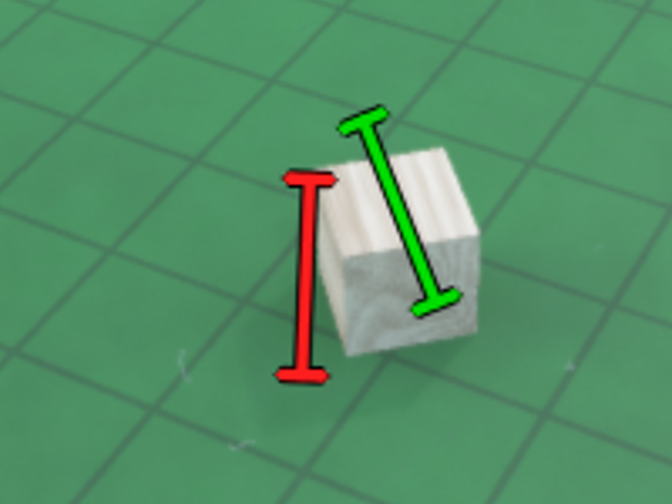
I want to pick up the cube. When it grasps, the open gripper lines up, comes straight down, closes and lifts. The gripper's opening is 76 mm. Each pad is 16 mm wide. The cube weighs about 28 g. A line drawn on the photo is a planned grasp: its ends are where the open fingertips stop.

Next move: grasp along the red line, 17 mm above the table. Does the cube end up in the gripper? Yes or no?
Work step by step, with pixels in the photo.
Open fingertips: (301, 375) and (309, 179)
Way in: clear.
The fingers overlap it by 18 mm from their tips.
They meet a corner or a slope.
That's too steep for friction to hold.
Answer: No
